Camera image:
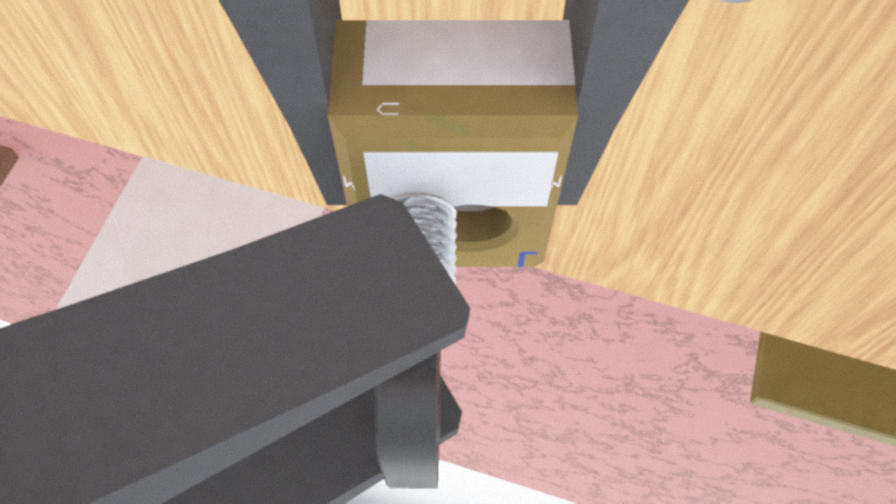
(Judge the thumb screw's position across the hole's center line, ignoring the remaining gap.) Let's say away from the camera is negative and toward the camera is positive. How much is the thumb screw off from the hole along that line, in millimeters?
+5.1 mm
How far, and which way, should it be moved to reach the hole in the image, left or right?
7.0 mm right
